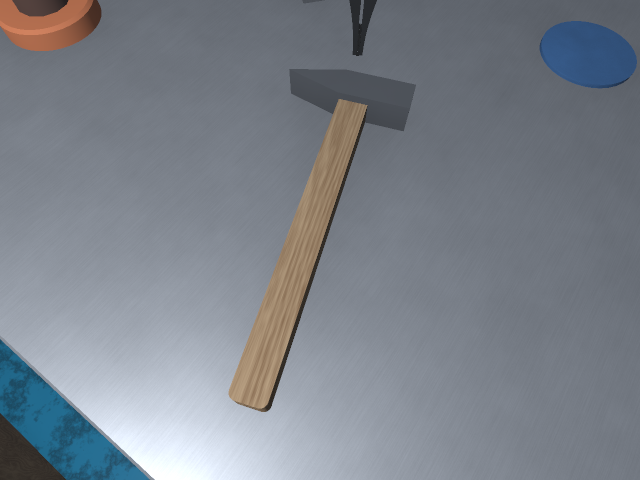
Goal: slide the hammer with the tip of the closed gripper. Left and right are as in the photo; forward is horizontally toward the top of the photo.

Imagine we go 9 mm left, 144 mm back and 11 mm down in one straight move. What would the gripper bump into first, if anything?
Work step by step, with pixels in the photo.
Path of the gripper's tip: (357, 50) to (352, 190)
Height above the table: 10 mm to -2 mm
After 39 mm, a finger hits the hammer at (351, 71).
Answer: The hammer
